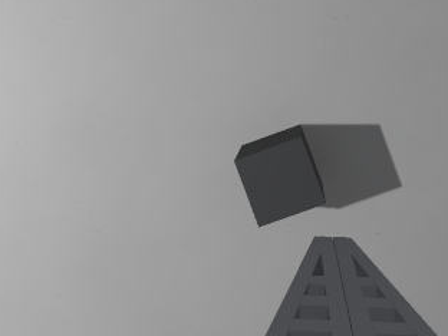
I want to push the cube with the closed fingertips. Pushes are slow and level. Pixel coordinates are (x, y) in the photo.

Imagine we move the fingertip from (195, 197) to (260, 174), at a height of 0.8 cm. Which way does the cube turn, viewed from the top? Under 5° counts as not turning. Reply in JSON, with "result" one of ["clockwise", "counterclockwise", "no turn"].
{"result": "no turn"}
